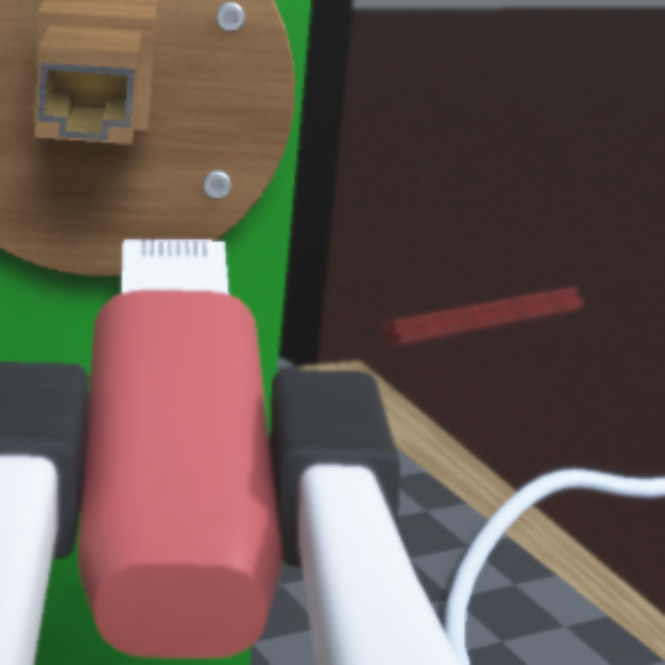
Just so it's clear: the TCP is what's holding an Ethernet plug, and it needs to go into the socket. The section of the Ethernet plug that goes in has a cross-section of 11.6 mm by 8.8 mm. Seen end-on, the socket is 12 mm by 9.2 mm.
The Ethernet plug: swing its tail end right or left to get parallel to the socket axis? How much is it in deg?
Left, 1 deg
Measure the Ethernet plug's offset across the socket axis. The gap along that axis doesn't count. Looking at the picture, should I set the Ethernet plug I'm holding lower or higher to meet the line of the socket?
higher
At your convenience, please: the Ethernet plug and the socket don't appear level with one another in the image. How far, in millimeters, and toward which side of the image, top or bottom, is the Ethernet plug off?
Toward the bottom, 7.4 mm
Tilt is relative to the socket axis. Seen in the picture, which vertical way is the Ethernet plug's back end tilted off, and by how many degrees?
Down, 10°
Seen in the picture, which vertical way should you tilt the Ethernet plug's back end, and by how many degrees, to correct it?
Up, 10°
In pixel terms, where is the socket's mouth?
(86, 95)
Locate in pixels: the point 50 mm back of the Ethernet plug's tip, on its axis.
(179, 560)
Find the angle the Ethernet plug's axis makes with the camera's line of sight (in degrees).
30 deg
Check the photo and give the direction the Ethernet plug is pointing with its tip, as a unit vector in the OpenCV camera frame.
[0.02, -0.38, 0.92]
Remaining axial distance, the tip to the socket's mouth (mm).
Hard to tell from nearly end-on: roughly 31 to 55 mm. A side view would help.
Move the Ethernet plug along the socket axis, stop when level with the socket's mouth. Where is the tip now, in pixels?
(177, 144)
